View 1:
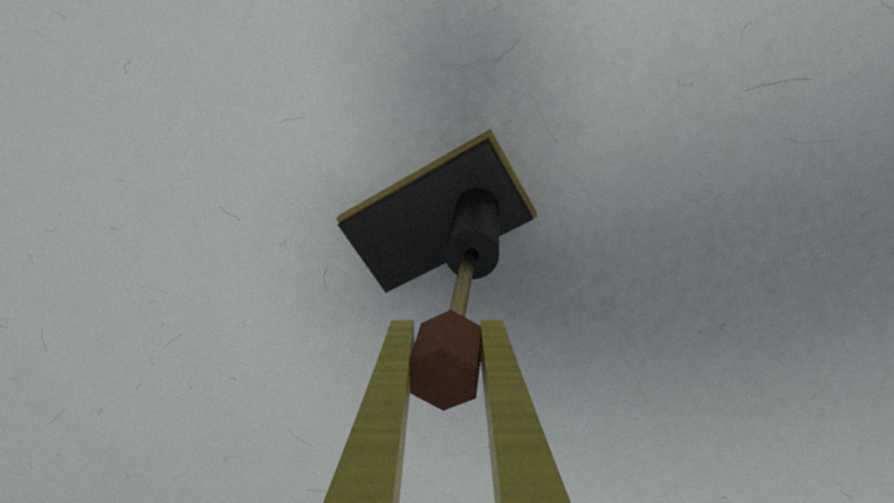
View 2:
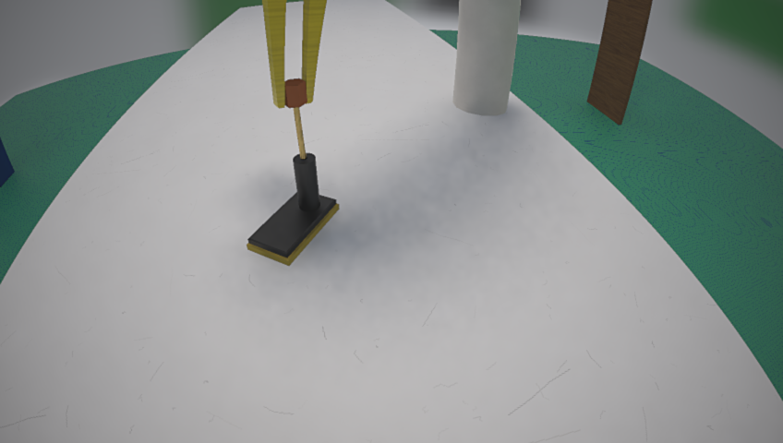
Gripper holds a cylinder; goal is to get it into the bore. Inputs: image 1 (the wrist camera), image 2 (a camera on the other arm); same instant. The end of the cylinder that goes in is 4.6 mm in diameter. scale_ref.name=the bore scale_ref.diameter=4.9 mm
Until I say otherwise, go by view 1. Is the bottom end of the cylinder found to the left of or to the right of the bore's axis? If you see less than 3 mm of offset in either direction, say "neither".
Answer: neither
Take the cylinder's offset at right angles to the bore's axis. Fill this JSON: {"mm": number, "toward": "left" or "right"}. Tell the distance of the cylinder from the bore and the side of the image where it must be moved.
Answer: {"mm": 0.9, "toward": "right"}
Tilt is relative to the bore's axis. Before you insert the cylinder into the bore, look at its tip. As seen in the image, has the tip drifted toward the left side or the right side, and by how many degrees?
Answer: The right side, 2 degrees
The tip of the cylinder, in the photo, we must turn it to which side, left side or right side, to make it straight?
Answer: left
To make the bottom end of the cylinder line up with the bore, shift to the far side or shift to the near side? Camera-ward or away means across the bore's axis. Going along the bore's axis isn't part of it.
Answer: near side
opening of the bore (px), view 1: (471, 255)
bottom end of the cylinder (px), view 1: (467, 261)
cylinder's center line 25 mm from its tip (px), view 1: (459, 301)
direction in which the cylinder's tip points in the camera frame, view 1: [0.13, -0.41, 0.90]
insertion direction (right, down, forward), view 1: [0.09, -0.41, 0.91]
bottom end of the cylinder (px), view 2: (303, 157)
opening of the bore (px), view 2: (304, 158)
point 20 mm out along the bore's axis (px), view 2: (301, 134)
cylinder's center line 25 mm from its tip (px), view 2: (298, 127)
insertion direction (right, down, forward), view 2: [-0.02, 0.78, 0.63]
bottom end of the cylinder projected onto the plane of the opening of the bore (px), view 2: (303, 159)
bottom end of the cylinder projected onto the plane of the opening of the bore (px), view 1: (468, 259)
